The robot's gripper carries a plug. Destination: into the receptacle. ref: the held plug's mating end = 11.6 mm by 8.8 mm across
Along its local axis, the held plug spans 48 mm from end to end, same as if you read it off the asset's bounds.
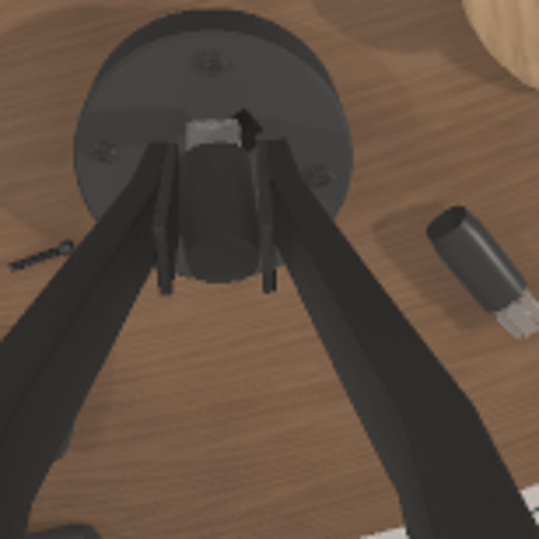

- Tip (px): [213, 132]
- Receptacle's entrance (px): [234, 134]
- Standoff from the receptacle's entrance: 7.1 mm
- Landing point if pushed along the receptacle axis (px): [214, 120]
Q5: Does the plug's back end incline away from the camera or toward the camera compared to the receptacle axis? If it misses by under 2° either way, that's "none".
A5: Away
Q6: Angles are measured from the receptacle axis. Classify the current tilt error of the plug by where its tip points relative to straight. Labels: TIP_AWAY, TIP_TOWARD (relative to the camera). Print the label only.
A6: TIP_TOWARD
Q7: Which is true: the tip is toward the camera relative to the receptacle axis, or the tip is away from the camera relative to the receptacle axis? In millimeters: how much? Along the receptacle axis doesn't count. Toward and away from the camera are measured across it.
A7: 3.5 mm toward
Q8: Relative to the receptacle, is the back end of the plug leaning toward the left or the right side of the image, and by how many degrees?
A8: Toward the right side, 2 degrees
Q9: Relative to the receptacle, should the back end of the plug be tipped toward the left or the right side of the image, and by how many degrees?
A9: Toward the left side, 2 degrees
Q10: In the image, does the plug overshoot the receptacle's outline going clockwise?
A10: Yes.
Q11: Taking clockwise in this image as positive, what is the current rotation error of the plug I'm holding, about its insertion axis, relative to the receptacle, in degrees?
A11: +39°
